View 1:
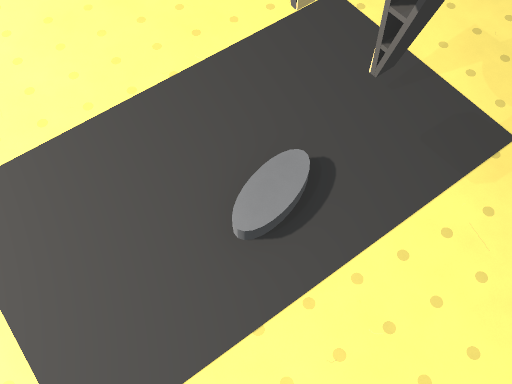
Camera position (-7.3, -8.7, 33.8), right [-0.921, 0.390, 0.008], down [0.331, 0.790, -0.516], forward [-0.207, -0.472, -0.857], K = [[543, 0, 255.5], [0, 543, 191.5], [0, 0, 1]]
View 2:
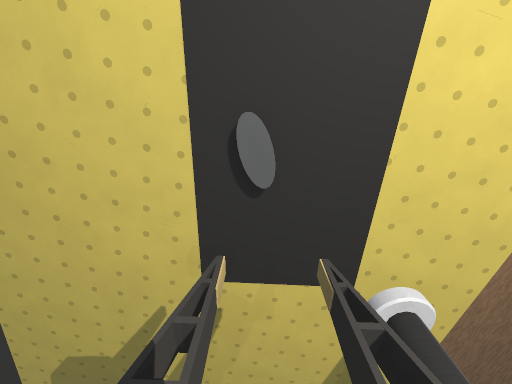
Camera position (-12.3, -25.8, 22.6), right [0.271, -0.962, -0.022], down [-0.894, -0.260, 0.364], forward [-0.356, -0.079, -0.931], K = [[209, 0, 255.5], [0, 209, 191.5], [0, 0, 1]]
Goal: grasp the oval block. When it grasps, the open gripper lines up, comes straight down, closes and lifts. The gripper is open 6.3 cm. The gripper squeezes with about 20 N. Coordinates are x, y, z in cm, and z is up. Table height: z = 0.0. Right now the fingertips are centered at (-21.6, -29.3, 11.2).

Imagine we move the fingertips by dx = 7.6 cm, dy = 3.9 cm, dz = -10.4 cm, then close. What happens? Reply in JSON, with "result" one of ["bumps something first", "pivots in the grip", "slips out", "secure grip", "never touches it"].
{"result": "secure grip"}

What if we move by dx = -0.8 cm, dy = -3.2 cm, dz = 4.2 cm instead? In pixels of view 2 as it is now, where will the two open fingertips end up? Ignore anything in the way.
(268, 347) and (390, 351)

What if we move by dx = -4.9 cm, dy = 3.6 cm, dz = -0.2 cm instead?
(165, 301) and (247, 304)
